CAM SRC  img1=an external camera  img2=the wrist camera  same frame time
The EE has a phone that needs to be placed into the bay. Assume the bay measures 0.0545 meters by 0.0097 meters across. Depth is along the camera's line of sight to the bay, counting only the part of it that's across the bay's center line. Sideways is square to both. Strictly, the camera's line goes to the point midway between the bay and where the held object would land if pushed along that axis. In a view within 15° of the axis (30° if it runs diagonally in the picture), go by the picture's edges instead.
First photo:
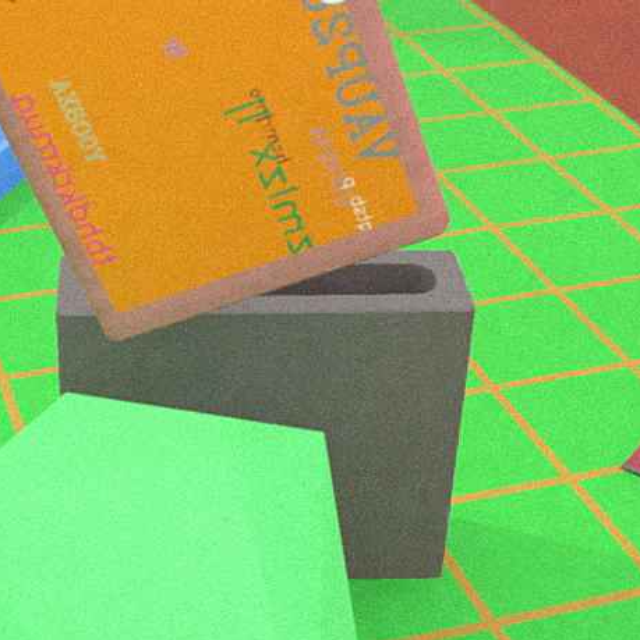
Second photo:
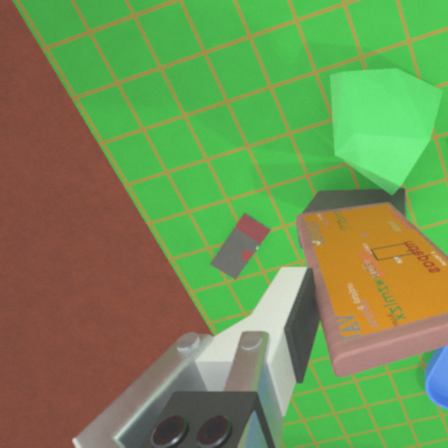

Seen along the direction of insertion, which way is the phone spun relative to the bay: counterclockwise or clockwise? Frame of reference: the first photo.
It's spun clockwise.
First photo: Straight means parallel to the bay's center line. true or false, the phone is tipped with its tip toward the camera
false
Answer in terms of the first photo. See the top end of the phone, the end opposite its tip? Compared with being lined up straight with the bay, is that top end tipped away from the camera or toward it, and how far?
Toward the camera, 3 degrees.
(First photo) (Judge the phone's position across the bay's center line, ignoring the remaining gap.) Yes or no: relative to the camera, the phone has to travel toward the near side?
No
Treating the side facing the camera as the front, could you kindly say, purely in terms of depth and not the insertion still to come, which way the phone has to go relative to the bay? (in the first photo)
Toward the back
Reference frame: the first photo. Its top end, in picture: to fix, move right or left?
right
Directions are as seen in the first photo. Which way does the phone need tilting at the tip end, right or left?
Left
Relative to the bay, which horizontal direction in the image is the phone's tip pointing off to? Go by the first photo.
Right
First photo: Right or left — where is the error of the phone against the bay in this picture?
Right
